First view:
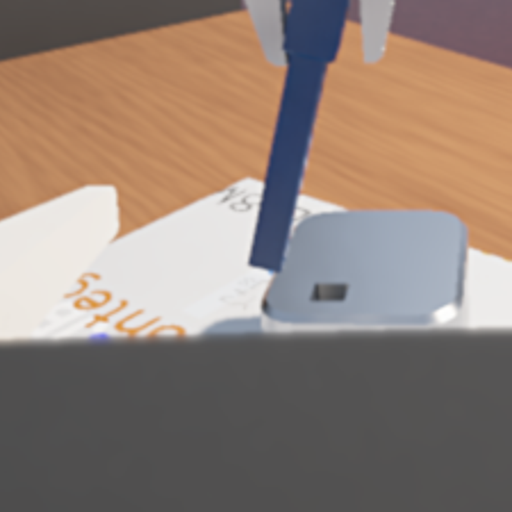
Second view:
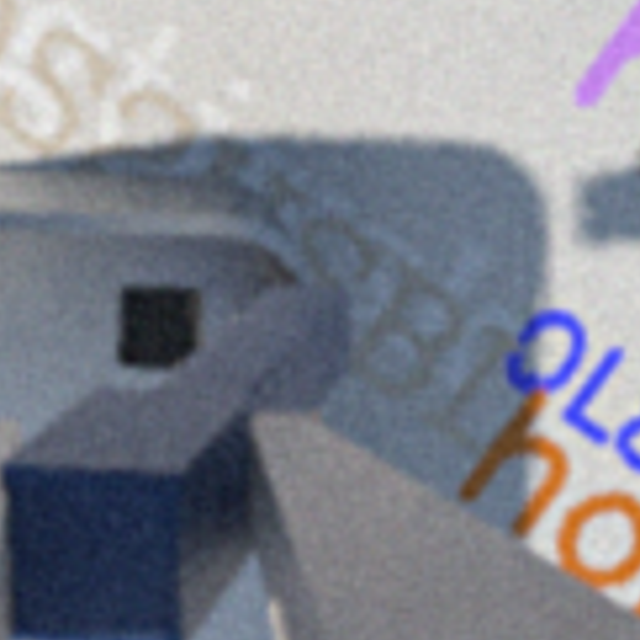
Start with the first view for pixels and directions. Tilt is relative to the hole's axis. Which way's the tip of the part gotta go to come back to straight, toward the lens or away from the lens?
Toward

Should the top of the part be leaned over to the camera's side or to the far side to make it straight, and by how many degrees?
To the far side, 4 degrees.

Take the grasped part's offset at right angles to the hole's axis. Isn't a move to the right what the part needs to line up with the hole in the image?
Yes

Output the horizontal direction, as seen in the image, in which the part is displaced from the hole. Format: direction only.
left

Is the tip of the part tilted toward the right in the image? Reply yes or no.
no

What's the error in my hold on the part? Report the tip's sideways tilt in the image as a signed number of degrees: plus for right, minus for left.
-16°

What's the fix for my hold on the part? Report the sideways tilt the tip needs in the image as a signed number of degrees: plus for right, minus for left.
16°
